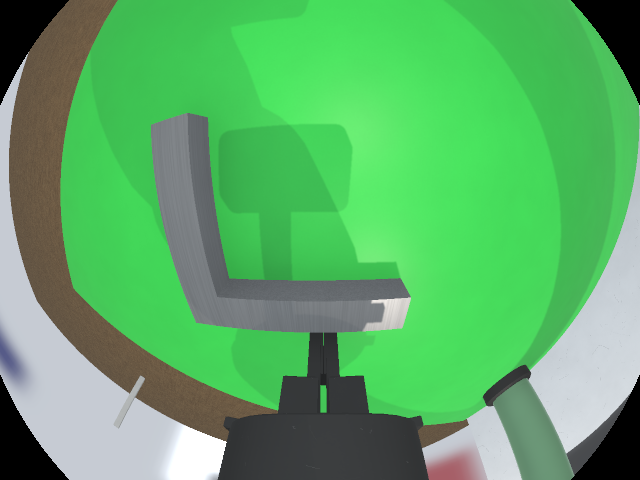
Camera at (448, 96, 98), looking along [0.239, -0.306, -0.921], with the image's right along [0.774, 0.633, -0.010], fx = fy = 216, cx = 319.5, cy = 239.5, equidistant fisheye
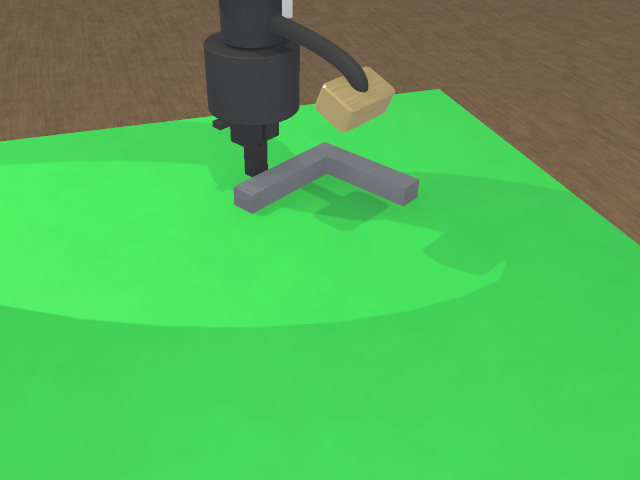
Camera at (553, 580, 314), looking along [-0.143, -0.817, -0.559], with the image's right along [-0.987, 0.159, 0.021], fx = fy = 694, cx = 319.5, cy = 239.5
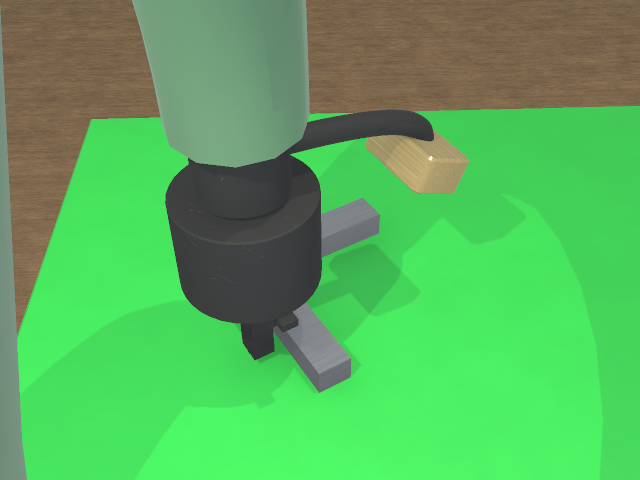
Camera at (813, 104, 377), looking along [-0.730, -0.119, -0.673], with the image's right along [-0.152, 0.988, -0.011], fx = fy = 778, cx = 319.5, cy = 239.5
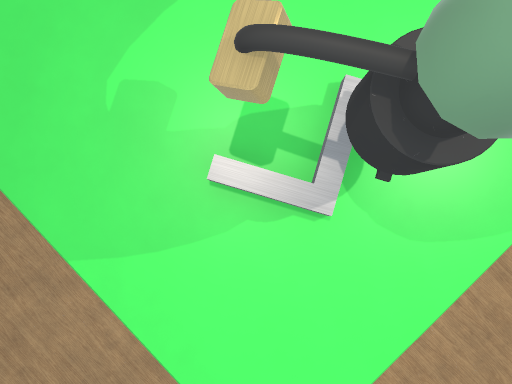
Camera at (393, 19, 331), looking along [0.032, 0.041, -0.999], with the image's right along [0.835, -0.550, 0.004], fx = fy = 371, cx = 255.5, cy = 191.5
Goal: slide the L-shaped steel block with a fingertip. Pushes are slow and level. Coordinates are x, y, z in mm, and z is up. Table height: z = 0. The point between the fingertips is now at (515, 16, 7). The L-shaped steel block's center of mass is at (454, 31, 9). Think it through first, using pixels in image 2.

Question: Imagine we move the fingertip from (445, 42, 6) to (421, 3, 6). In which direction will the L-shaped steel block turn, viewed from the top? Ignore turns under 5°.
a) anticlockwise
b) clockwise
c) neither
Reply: Center of mass: (324, 175)
Path: (336, 183) to (353, 162)
Looking along the push, its line passes 13 mm right of the center of mass.
Pushing on the right turns it counterclockwise.
Answer: a
